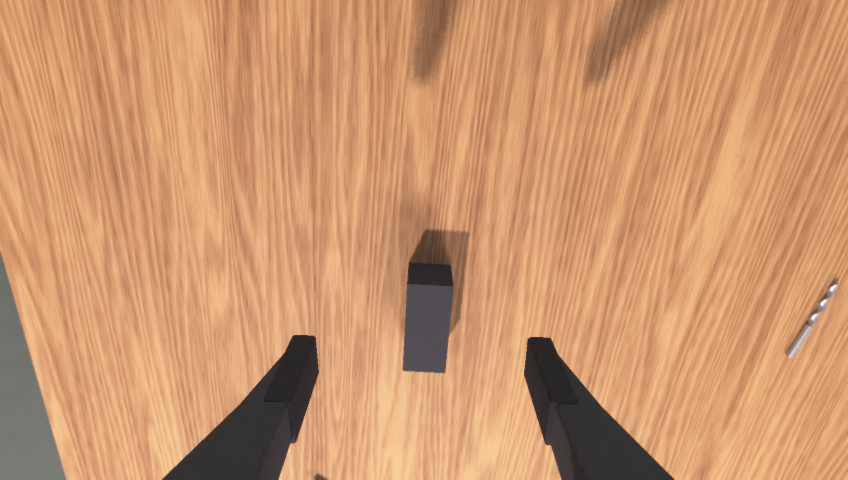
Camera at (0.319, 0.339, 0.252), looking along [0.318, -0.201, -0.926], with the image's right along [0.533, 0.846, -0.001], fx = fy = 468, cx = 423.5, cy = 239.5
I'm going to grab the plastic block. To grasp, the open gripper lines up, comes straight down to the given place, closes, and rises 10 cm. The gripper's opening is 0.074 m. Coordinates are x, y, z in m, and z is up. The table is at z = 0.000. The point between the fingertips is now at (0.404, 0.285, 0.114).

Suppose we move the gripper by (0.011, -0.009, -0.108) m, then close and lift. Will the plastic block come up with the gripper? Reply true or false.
true

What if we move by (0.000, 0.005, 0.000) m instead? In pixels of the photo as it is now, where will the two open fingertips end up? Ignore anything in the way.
(328, 348) and (537, 350)

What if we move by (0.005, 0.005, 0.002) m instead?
(336, 361) and (545, 363)

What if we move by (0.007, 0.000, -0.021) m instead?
(339, 336) and (523, 338)

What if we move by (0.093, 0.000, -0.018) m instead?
(449, 474) and (612, 476)
